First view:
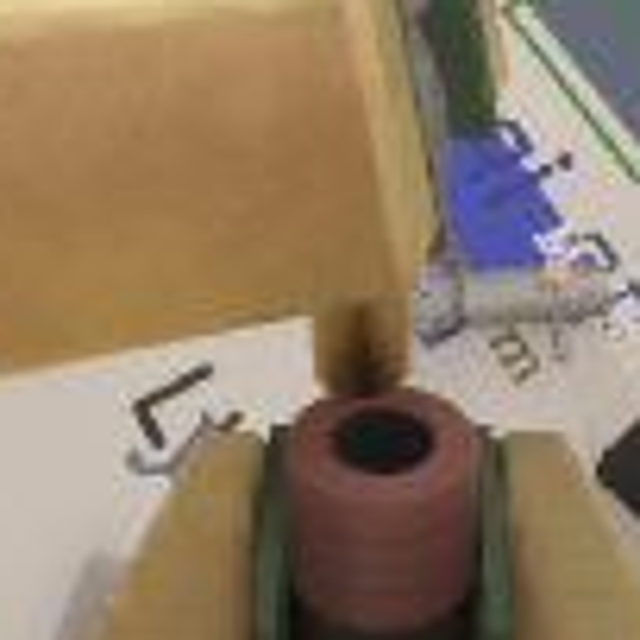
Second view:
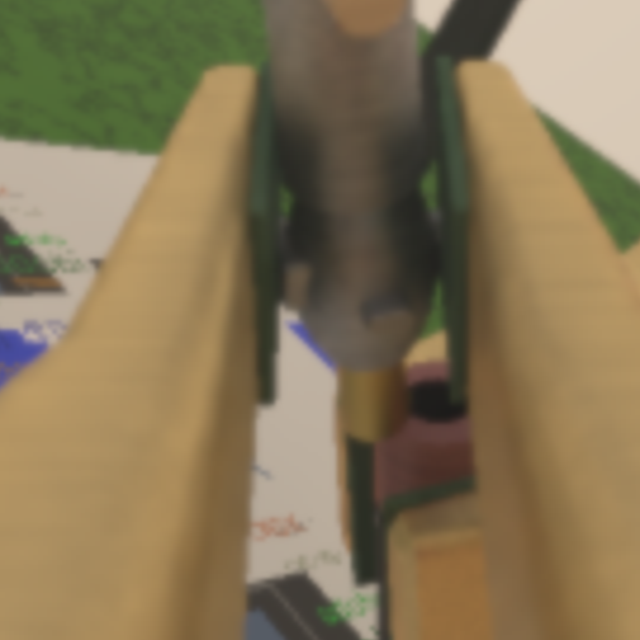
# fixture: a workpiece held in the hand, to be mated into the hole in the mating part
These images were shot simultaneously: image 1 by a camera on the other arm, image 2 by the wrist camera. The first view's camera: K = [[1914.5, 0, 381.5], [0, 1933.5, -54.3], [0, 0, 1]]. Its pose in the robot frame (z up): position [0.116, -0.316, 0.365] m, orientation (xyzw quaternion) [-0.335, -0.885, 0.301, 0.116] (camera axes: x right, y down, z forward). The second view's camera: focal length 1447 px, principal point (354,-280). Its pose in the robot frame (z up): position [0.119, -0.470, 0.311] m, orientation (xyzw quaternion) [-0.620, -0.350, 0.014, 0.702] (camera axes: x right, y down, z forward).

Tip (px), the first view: (363,374)
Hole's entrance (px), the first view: (381,440)
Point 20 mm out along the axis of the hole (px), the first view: (381,122)
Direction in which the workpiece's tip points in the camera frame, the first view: [0.08, 0.95, 0.29]
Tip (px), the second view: (375,416)
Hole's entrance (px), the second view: (438,400)
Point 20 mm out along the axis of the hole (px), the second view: (436,180)
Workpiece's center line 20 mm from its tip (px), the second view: (357,205)
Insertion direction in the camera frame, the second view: [0.02, 0.98, 0.17]
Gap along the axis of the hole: 0.5 mm
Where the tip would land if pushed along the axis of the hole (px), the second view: (375,421)
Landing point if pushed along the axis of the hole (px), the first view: (363,380)
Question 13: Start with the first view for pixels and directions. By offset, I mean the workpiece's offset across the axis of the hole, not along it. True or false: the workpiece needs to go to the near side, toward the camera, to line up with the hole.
True
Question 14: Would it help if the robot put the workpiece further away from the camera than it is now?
No
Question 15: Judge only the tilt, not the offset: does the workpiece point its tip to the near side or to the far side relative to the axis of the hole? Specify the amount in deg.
5 deg to the near side
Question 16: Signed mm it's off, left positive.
1.1 mm
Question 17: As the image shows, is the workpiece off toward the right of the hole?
No
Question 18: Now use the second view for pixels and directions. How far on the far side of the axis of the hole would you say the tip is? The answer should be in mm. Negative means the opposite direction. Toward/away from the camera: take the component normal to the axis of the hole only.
-2.7
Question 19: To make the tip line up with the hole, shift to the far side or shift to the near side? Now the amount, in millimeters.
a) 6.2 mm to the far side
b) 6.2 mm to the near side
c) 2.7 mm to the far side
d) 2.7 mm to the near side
c
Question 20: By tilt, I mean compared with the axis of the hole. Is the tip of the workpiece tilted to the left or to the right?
The tip is tilted to the right.
